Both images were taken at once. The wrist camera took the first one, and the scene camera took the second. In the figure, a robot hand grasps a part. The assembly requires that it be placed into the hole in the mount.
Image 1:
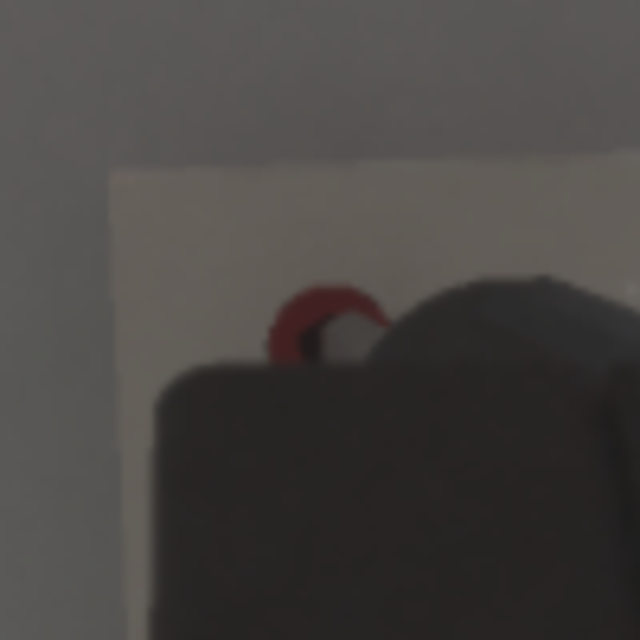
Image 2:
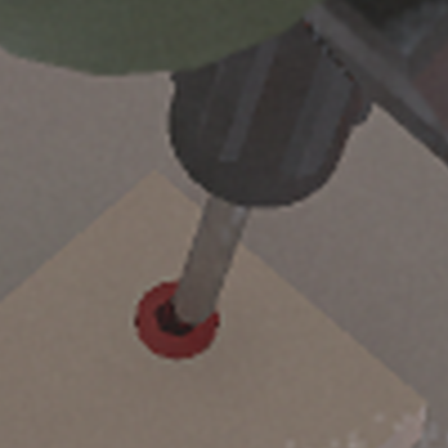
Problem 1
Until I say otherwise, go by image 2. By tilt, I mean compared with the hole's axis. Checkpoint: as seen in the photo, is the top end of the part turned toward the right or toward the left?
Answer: right
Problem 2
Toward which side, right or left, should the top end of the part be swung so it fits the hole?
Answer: left
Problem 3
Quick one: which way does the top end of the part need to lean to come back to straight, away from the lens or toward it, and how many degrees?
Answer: Away from the lens, 4°
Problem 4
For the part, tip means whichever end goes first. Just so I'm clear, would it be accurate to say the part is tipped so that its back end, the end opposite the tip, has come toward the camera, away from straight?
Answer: Yes
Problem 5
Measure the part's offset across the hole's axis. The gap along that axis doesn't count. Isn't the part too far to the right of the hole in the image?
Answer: Yes
